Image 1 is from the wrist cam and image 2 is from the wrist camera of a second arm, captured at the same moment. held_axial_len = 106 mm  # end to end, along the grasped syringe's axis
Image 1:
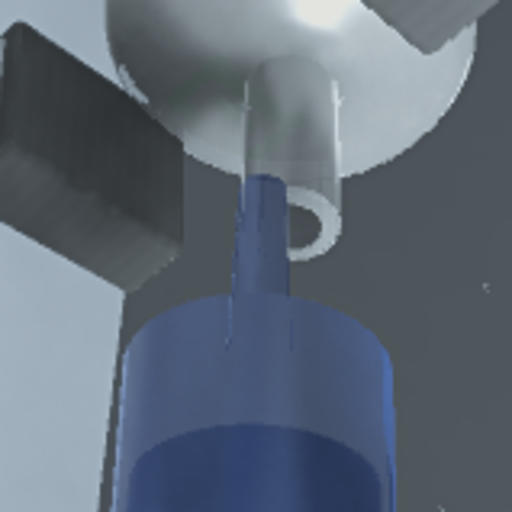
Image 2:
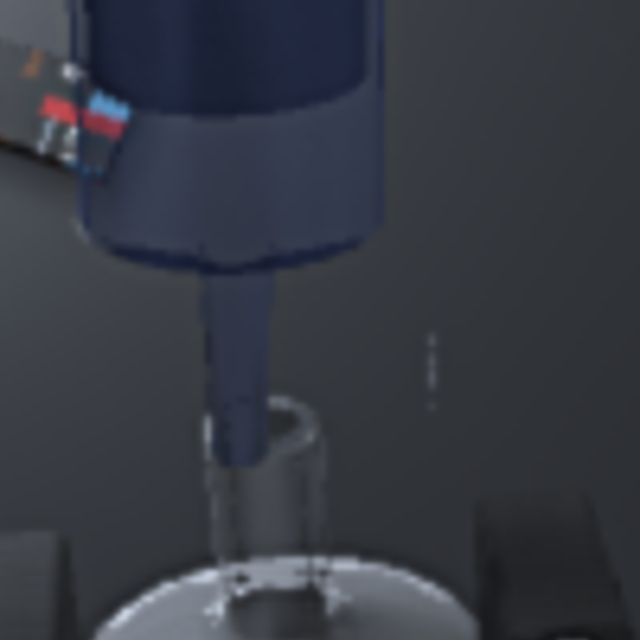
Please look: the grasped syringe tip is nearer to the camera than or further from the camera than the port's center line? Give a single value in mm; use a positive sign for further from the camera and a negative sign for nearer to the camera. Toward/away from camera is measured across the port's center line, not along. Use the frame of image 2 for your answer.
-5
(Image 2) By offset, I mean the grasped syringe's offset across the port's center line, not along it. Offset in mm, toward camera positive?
5 mm
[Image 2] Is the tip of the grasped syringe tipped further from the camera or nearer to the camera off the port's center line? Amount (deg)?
Nearer, 2.5°
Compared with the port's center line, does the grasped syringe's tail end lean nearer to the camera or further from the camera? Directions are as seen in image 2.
Further
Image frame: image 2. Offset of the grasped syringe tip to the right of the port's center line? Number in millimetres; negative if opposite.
-2
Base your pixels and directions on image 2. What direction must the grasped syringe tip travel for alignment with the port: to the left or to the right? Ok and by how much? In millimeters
Right, 2 mm
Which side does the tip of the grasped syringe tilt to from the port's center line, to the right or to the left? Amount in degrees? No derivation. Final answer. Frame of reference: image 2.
Left, 3.3°
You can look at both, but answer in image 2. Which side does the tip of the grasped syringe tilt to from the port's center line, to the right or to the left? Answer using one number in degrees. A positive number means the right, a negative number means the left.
-3.3
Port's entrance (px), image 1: (290, 227)
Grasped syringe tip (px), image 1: (263, 190)
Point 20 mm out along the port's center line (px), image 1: (290, 397)
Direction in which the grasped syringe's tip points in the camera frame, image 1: [-0.01, -0.89, 0.45]
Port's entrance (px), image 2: (261, 423)
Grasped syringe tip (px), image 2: (240, 455)
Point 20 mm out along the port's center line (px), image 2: (241, 196)
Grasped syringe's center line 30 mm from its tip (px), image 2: (229, 90)
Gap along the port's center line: 0 mm
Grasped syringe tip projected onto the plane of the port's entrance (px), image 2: (241, 458)
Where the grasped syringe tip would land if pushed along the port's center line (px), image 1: (263, 188)
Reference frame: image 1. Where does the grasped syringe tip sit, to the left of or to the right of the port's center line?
Left
